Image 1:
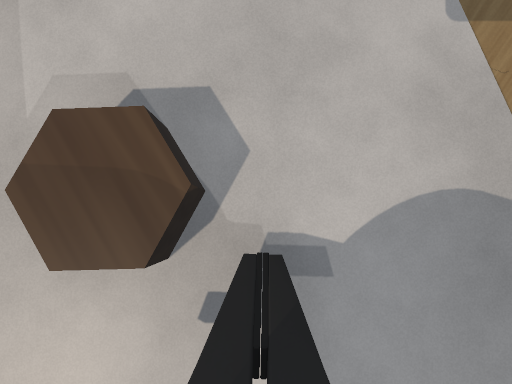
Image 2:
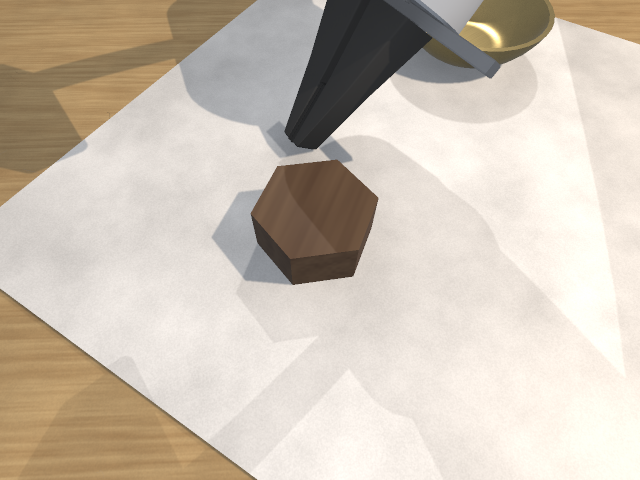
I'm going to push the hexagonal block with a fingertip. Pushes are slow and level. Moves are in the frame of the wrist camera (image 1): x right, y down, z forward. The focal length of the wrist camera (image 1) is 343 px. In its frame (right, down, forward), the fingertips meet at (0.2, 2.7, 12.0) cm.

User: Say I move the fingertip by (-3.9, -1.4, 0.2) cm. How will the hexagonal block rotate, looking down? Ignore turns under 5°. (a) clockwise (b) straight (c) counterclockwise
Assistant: a
